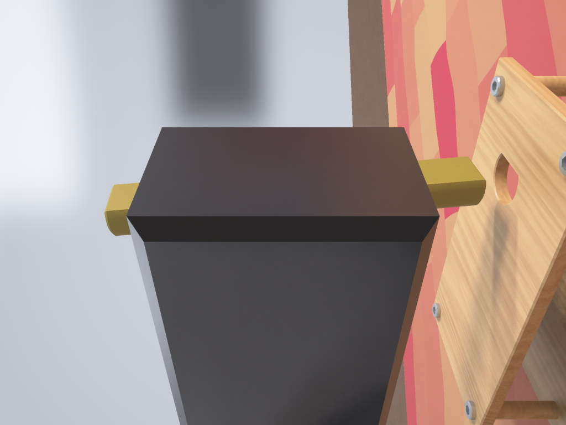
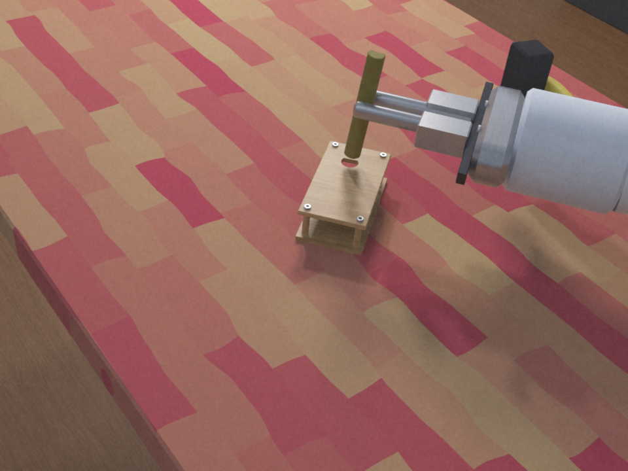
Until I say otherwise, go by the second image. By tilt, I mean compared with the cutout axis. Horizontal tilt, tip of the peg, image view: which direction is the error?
Left
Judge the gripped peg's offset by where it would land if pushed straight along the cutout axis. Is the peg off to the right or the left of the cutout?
It's off to the right.
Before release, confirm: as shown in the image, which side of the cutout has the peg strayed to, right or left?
Right
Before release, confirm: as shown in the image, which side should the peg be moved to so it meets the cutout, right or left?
Left
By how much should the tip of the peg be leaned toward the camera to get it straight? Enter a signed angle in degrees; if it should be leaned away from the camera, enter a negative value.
3°
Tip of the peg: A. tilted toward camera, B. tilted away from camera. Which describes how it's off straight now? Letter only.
B
